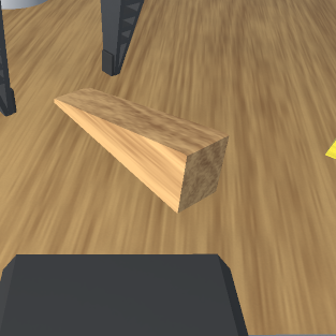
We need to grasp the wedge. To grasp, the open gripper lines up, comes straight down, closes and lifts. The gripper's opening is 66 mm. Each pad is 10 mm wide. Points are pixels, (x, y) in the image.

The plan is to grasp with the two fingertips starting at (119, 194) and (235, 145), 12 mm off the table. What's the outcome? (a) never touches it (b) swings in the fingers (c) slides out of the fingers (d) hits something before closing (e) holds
e
